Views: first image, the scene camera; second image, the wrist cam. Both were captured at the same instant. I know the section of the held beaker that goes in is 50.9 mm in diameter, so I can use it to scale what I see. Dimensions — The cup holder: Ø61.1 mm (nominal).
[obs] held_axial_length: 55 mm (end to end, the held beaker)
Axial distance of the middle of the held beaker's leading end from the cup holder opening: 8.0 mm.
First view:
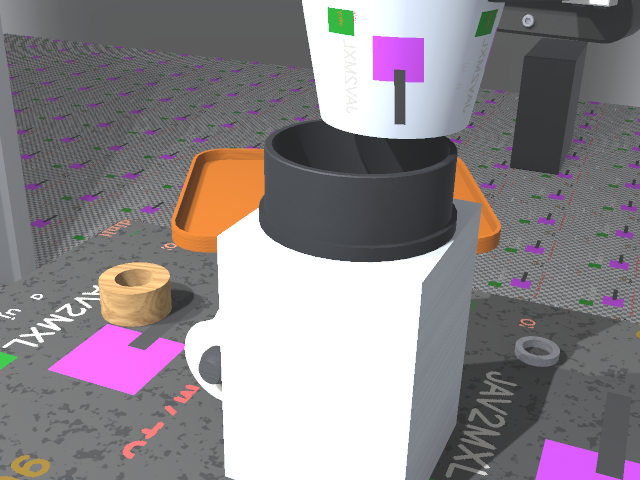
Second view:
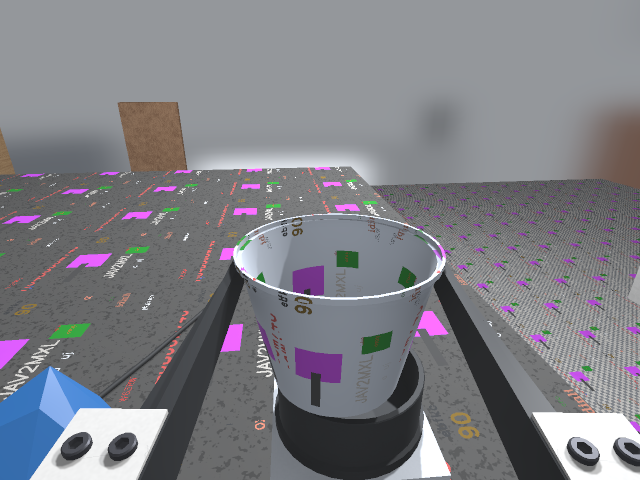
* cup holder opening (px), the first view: [360, 143]
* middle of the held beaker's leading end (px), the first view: [394, 116]
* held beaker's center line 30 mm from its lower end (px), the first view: [399, 28]
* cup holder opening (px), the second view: [349, 364]
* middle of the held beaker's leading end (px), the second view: [336, 367]
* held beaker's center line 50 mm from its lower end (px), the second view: [338, 258]
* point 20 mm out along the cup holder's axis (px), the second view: [351, 327]
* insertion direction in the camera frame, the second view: [0.00, 0.92, 0.40]
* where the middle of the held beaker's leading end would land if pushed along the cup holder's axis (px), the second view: [335, 382]
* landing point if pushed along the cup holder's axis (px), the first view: [392, 139]
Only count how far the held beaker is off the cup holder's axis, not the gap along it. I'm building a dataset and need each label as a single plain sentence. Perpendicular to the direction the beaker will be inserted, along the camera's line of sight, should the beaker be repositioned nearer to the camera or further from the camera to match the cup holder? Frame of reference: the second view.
It should be repositioned further from the camera.
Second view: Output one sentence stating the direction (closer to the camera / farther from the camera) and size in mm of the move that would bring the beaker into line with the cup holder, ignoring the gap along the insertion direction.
Move it 12 mm farther from the camera.
